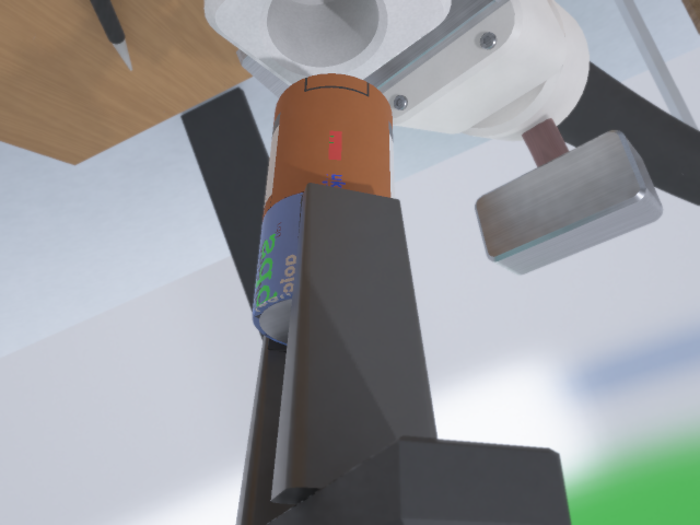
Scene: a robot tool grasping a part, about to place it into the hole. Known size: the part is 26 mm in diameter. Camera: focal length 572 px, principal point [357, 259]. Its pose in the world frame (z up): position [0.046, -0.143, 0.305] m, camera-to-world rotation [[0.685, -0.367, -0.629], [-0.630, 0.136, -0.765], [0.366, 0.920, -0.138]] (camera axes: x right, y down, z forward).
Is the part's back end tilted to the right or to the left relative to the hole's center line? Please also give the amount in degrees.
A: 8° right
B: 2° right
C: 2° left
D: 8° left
D
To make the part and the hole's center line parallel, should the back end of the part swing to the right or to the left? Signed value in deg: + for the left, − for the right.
-8
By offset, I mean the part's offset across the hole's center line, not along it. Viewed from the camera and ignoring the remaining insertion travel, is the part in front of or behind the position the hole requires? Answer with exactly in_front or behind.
behind
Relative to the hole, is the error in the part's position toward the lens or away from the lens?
Away from the lens
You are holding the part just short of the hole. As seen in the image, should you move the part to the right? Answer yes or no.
Yes
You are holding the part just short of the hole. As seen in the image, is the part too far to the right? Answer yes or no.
No
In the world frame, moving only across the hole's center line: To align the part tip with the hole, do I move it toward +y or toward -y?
+y
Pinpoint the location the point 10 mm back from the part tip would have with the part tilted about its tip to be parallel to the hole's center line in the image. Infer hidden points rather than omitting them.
[339, 153]
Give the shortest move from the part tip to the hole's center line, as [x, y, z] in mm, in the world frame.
[2.0, 0.7, -0.5]
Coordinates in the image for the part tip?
[333, 118]
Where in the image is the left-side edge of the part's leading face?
[276, 120]
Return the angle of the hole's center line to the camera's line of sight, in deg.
39
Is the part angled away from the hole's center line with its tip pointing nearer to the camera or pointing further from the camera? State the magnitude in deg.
2° further
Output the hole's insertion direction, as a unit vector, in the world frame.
[-0.08, -0.41, -0.91]
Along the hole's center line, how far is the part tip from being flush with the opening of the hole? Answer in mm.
27 mm
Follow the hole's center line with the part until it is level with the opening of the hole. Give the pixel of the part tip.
[321, 35]
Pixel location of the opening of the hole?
[324, 28]
